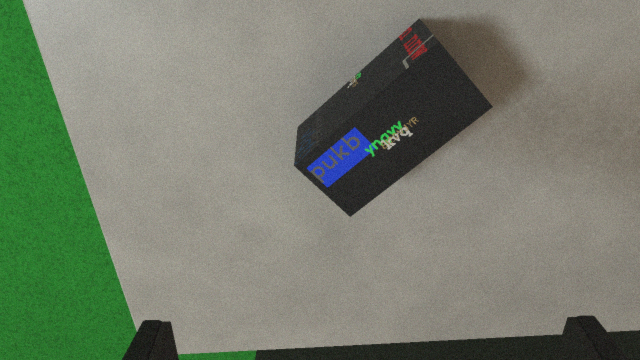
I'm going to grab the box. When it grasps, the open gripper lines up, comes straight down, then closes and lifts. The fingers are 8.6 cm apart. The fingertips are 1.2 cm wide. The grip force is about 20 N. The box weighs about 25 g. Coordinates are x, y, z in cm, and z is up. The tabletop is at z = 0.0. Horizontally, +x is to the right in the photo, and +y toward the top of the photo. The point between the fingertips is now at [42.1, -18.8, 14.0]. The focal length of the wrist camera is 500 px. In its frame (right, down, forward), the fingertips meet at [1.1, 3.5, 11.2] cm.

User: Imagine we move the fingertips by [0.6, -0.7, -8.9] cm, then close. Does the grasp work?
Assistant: No.

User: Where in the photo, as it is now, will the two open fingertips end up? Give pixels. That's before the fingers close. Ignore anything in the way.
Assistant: [252, 175] and [474, 173]

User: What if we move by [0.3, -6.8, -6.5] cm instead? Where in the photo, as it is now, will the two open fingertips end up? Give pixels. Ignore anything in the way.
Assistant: [245, 336] and [459, 333]
